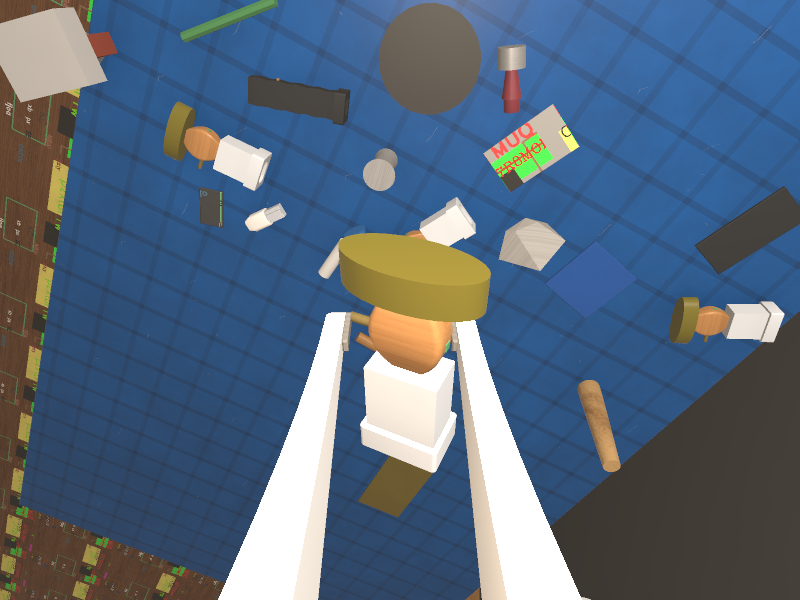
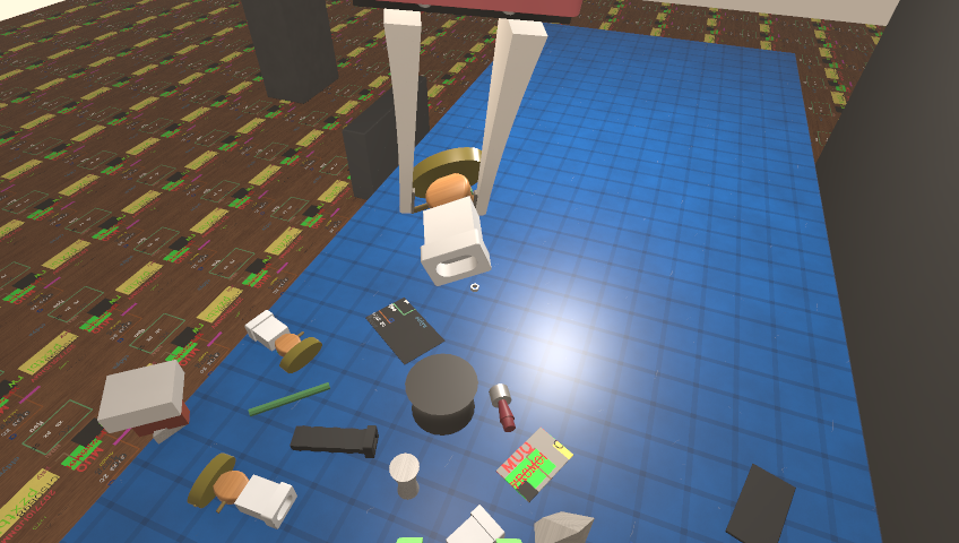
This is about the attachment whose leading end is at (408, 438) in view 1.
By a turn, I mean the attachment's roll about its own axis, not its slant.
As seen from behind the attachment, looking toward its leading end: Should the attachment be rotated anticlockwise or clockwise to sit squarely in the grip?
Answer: anticlockwise

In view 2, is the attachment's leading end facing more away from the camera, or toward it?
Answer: toward

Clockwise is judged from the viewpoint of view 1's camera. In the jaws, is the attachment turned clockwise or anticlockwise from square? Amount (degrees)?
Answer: 26 deg clockwise

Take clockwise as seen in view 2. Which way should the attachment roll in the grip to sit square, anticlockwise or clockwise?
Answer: clockwise

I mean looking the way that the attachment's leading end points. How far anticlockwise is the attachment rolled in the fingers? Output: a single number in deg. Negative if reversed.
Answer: -26
